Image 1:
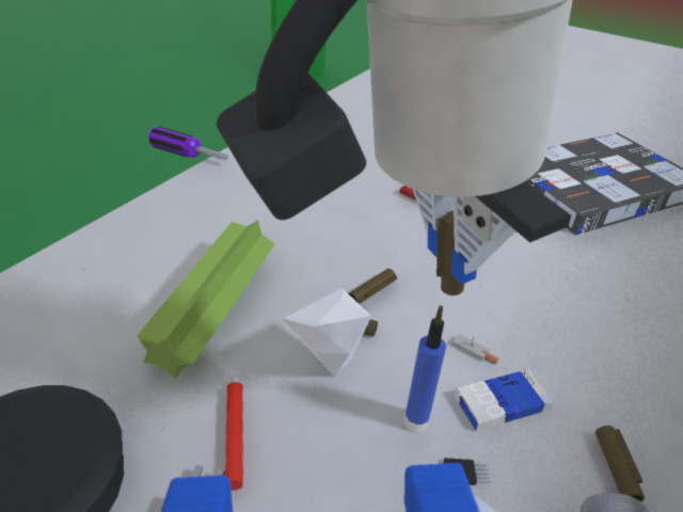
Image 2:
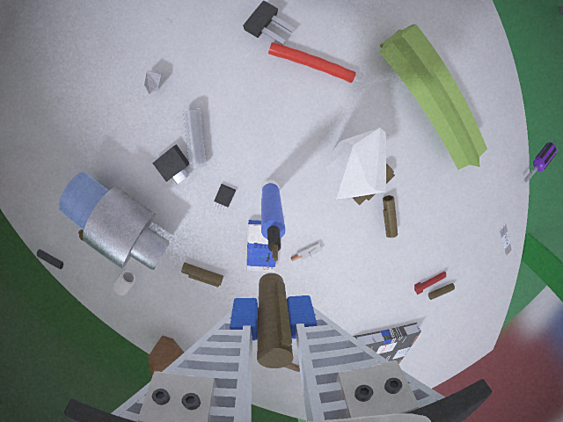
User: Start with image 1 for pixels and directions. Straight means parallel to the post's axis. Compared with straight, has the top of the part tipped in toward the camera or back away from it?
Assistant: It has tipped 6 degrees in toward the camera.
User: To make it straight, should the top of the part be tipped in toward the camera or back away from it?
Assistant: It should be tipped 6 degrees back away from the camera.
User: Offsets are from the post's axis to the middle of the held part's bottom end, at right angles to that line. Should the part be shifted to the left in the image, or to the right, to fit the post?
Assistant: It should be shifted to the left.
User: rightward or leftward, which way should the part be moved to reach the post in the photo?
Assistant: leftward
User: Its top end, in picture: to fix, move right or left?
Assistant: right
